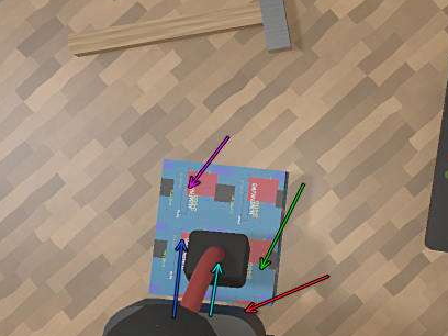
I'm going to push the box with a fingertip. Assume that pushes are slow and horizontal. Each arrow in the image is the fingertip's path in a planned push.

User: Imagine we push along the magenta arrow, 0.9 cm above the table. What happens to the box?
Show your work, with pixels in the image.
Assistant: The push goes from (227, 137) to (190, 186).
In the image, it goes mostly down.
The center of mass is at (221, 231).
The push's line passes left of the center of mass.
Pushing down, left of the center of mass, turns it counterclockwise.
Answer: It slides, and turns counterclockwise by about 15° (seen from above).
